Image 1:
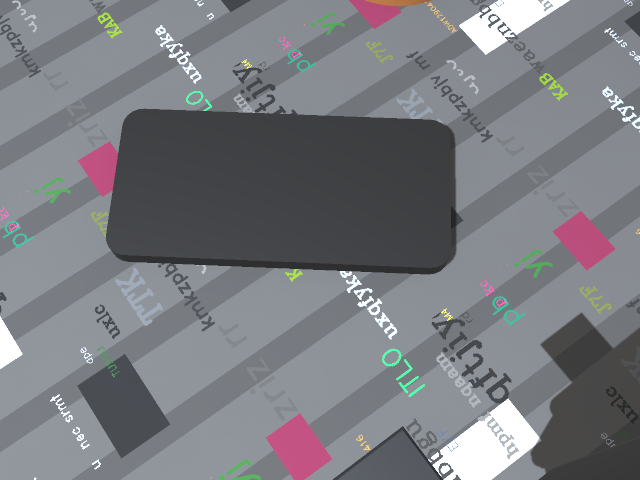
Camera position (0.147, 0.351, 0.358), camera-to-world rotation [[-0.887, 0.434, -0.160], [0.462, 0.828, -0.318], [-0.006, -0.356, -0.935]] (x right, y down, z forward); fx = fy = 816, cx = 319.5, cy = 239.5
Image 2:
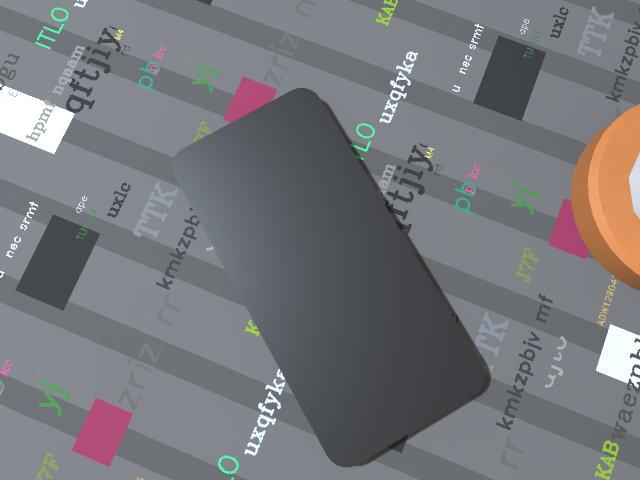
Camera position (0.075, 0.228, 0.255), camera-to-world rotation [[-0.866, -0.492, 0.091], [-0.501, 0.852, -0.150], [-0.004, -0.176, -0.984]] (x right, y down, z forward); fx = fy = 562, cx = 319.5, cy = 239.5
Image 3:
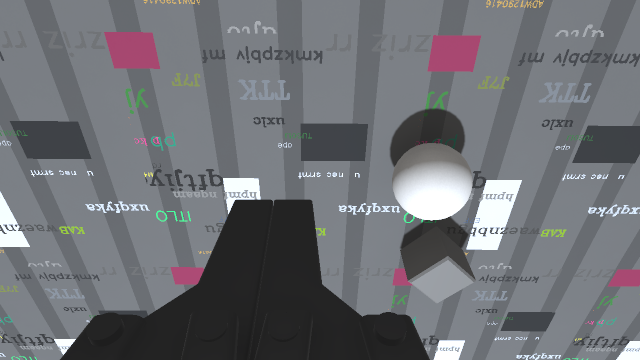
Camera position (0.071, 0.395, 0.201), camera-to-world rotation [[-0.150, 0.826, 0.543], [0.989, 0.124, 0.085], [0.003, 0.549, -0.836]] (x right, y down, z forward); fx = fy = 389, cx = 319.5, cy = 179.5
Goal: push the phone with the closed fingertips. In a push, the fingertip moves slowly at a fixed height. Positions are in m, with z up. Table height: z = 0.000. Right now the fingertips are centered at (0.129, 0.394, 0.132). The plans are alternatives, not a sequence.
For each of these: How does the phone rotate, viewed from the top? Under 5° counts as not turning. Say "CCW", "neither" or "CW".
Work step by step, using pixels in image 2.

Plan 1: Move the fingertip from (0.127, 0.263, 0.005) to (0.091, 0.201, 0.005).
Center of mass: (322, 267)
Path: (178, 349) to (319, 269)
The line of the push goes through the center of mass.
That leaves almost no lever to turn it.
Answer: neither

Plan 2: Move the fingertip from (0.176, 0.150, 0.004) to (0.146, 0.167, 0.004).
Center of mass: (322, 267)
Path: (219, 88) to (254, 148)
The line of the push goes through the center of mass.
That leaves almost no lever to turn it.
Answer: neither
